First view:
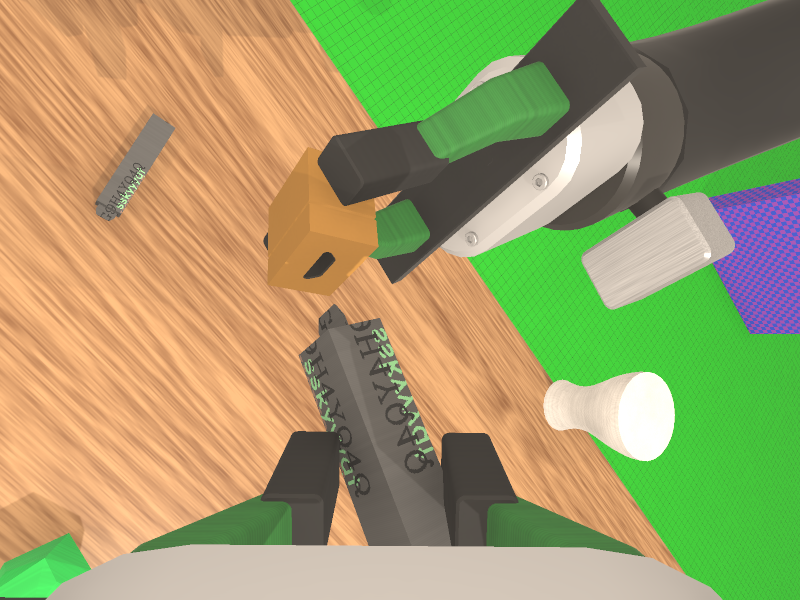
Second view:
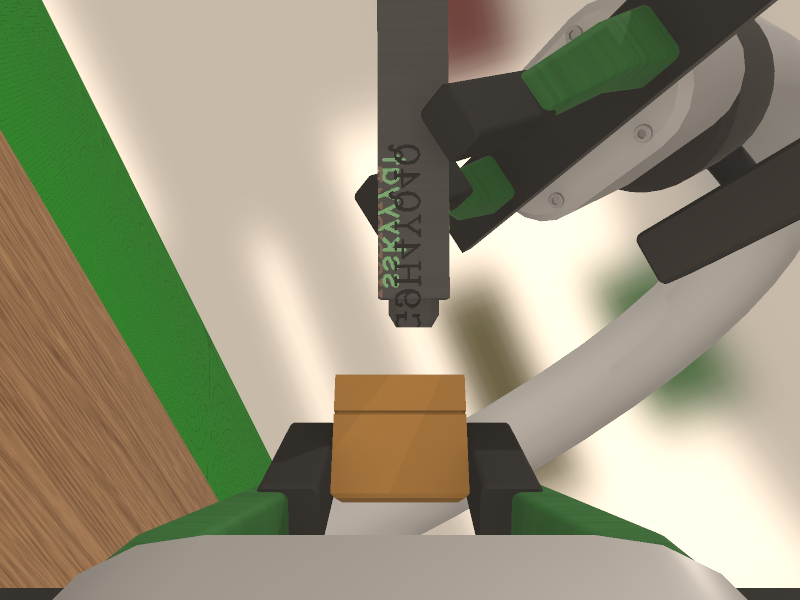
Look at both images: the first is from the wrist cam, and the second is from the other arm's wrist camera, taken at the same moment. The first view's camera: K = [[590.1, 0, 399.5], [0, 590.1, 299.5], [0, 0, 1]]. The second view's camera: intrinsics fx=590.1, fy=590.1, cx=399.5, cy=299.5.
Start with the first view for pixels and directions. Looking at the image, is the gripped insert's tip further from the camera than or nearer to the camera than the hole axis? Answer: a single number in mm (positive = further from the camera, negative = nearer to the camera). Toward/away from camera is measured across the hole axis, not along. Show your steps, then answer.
The first view: tip at (328, 310), hole at (320, 266)
The second view: tip at (413, 327), hole at (400, 384)
Let g be the gap along the axis, d the offset away from the first view's camera, and s the offset to the right in the first view
s ≈ 1.5 mm
In the first view it looks 10.0 mm out along the axis: 0.87 g + 0.5 d = 10.0
In the second view it looks 3.1 mm across the axis (right is positive): -0.9 d + 0.43 s = 3.1
Solving: g = 13.1 mm, d = -2.7 mm
=> -2.7
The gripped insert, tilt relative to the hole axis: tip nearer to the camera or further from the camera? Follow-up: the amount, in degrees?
nearer, 9°
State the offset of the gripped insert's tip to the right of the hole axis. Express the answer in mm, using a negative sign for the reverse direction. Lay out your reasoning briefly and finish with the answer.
Tip at (328, 310), hole at (320, 266)
Gap along the axis ≈ 13.1 mm
Pushed straight in, it lands at (326, 260)
Its miss has a component of 6.2 px to the right
Scale that way ≈ 4.25 px/mm
Offset = 6.2 / 4.25 = 1.5 mm
=> 1.5
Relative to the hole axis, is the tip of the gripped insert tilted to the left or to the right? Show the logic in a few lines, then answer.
Tip at (328, 310)
50 mm back along its center line: (413, 529)
If it were straight, that would be at (338, 550)
The difference has a component of 79.5 px to the right
At about 5.08 px/mm, that's 79.5 / 5.08 = 15.6 mm
Its back end leans asin(15.6 / 50) = 18° that way, so its tip points to the left
=> left
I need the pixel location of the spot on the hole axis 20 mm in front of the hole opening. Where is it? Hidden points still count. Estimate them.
(323, 344)
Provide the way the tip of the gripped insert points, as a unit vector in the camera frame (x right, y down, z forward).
[-0.38, -0.89, 0.24]
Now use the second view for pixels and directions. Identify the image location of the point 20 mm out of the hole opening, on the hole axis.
(400, 299)
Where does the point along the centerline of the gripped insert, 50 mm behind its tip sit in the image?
(412, 108)
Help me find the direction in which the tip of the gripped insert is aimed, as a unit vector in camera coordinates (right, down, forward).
[0.00, 1.00, -0.03]
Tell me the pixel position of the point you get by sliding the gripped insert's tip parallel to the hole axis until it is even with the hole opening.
(414, 384)
